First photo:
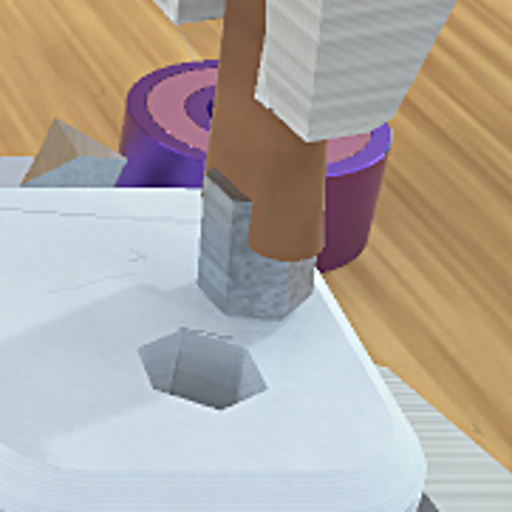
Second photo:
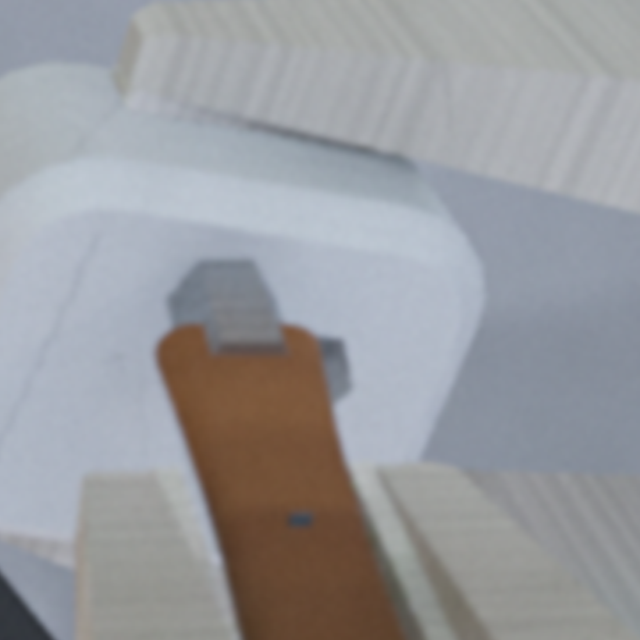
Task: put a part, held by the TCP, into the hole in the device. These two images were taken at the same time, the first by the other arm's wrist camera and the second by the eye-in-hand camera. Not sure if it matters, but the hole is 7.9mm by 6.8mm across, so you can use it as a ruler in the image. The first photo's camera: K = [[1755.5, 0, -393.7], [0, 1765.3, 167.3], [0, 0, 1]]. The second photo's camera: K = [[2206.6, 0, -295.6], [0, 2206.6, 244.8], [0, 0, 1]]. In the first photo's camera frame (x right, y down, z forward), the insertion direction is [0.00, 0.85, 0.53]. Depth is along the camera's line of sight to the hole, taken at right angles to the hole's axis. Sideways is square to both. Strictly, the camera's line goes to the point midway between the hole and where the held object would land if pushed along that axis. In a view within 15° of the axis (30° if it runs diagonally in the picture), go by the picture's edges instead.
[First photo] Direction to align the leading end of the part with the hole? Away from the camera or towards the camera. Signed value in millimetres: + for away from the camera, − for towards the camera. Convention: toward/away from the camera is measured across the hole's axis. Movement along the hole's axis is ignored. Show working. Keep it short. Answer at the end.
The first photo: tip at [253, 292], hole at [201, 368]
The second photo: tip at [220, 296], hole at [296, 379]
Let g be the gap along the axis, d the offset away from the first photo's camera, and s the offset to the right in the first photo
s ≈ 2.0 mm
In the first photo it looks 5.4 mm out along the axis: 0.81 g + 0.59 d - 0.01 s = 5.4
In the second photo it looks -6.5 mm out along the axis: 0.6 g - 0.72 d - 0.35 s = -6.5
Solving: g = 0.5 mm, d = 8.5 mm
Answer: -8.5
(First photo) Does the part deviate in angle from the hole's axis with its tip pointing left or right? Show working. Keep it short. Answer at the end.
Tip at [253, 292]
10 mm back along its center line: [266, 155]
If it were straight, that would be at [285, 157]
The difference has a component of 19.6 px left
At about 17.64 px/mm, that's 19.6 / 17.64 = 1.1 mm
Its back end leans asin(1.1 / 10) = 6° that way, so its tip points right
Answer: Right
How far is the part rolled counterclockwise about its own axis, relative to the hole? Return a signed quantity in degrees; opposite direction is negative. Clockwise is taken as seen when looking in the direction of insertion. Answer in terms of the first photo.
12
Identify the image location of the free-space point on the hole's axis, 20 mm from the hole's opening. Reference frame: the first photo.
[266, 74]
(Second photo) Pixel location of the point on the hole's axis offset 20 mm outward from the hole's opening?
[393, 575]
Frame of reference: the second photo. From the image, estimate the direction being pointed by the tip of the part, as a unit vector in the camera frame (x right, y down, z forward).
[0.01, -0.58, 0.81]
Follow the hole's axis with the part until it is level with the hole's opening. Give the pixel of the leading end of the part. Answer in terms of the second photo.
[218, 292]
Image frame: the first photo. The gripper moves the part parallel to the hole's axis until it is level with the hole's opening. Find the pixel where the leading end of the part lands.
[252, 299]
